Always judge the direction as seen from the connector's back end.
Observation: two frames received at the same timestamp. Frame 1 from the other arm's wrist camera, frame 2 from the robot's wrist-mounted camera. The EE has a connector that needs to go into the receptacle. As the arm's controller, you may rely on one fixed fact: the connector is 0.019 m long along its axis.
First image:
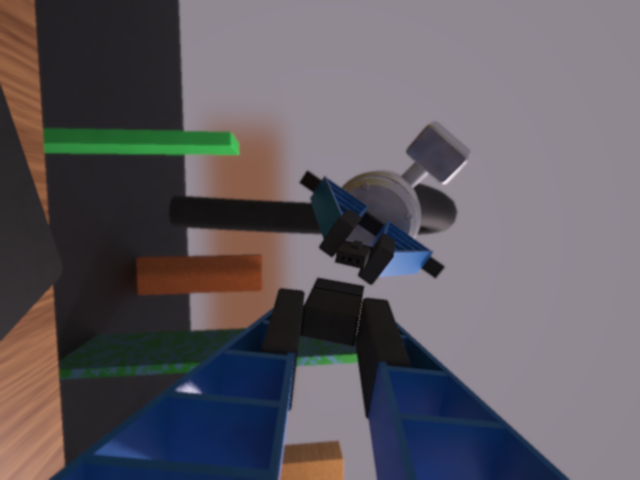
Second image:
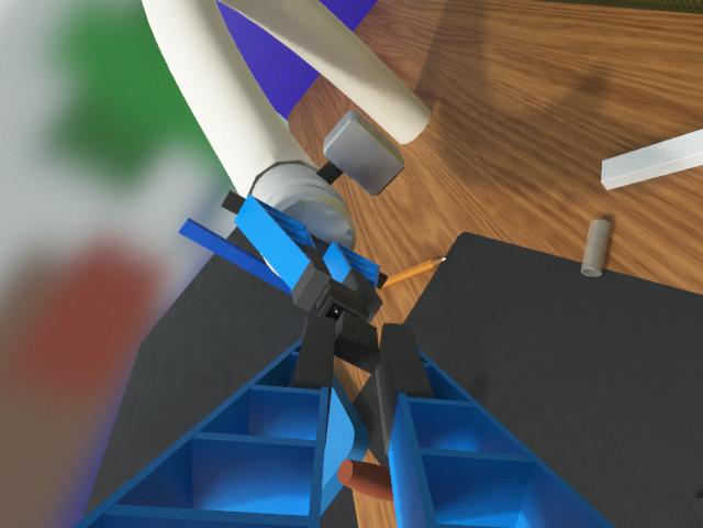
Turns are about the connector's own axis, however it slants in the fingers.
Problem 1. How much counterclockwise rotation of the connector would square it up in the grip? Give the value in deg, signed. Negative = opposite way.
+23.6

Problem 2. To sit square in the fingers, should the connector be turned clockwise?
no
